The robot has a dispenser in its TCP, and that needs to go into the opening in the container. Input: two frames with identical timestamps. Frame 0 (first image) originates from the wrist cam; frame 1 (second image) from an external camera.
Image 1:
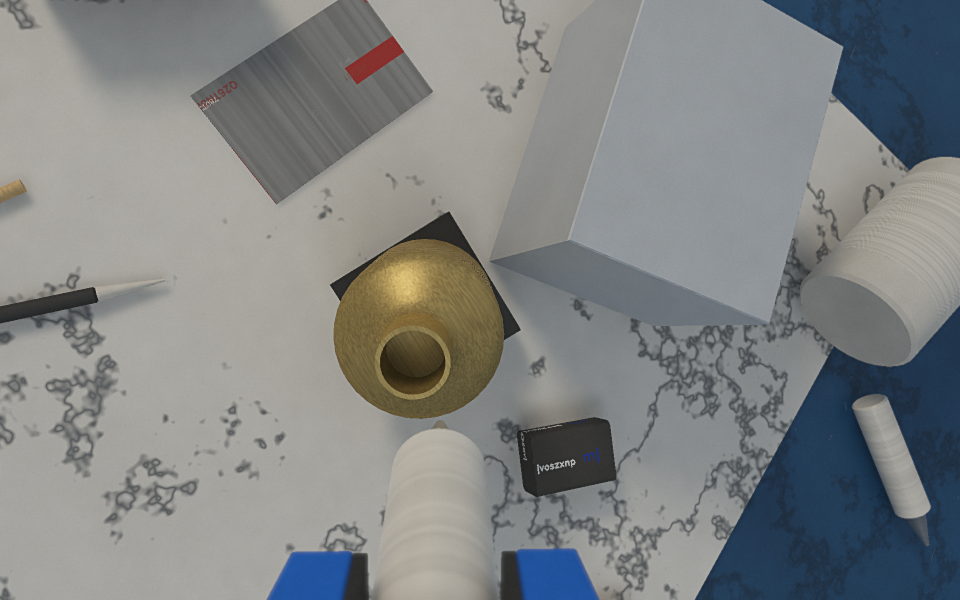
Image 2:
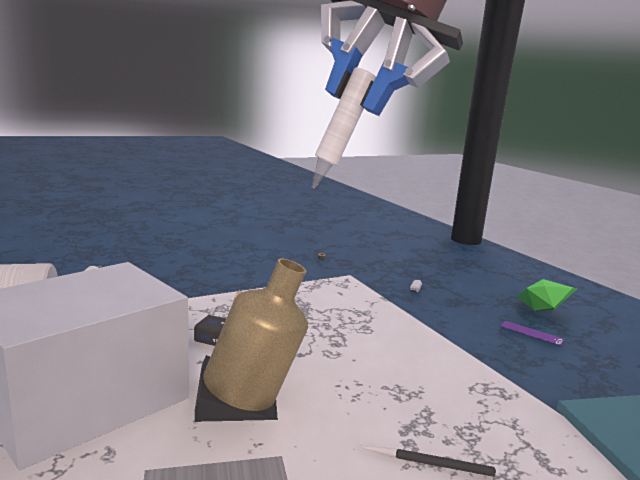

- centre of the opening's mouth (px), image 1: (412,362)
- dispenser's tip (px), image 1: (440,425)
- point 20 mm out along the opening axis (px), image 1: (408,379)
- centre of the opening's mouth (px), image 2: (292,265)
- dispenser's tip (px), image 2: (313,188)
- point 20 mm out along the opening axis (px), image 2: (302,241)
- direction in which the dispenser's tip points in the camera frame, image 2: [-0.42, 0.90, 0.14]
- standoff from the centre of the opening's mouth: 57.0 mm
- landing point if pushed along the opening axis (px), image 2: (282,259)
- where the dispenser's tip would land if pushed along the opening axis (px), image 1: (443,365)
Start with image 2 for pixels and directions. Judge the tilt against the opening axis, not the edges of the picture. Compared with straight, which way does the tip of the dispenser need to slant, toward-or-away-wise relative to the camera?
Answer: Away from the camera
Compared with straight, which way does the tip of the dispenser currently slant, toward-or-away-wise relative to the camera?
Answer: Toward the camera
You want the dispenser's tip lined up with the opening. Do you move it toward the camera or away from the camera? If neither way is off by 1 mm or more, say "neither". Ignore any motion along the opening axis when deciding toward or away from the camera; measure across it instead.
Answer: toward
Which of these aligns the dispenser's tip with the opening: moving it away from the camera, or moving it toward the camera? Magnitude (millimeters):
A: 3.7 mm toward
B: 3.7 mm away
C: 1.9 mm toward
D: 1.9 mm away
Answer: A
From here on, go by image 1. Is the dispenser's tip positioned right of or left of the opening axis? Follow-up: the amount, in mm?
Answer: 9.0 mm right
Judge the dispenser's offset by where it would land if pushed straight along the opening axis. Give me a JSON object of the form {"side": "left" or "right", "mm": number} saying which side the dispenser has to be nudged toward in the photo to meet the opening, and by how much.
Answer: {"side": "left", "mm": 9.0}
